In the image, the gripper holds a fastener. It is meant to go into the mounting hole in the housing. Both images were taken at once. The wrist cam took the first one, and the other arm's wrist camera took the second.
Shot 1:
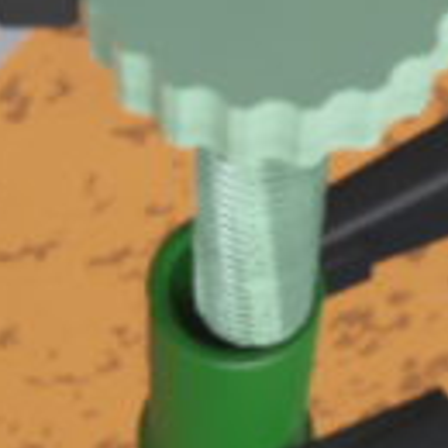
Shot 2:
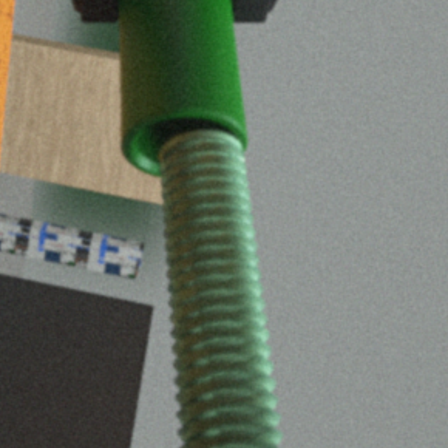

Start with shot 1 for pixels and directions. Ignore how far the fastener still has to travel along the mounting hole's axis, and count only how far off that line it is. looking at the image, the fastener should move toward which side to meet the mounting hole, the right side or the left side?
the left side
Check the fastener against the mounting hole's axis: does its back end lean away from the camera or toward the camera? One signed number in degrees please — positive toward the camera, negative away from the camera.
2
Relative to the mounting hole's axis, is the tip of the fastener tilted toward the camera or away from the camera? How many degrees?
2 deg away
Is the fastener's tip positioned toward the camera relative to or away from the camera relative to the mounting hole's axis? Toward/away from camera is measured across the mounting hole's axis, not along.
toward
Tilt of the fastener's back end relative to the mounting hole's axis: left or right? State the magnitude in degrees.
1 deg left
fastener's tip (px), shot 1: (253, 292)
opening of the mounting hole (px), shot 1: (235, 284)
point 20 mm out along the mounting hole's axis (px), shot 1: (241, 186)
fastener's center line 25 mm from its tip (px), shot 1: (260, 173)
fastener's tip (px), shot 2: (200, 151)
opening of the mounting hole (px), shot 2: (184, 147)
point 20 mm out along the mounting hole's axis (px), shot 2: (193, 280)
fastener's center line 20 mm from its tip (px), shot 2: (214, 287)
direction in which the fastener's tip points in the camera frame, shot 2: [-0.03, -0.79, 0.61]
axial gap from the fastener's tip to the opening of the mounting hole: 0.0014 m
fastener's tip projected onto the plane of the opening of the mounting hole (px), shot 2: (200, 143)
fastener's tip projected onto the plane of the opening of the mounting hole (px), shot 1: (253, 298)
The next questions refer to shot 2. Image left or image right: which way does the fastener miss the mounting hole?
Image right
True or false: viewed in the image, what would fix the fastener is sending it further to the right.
False
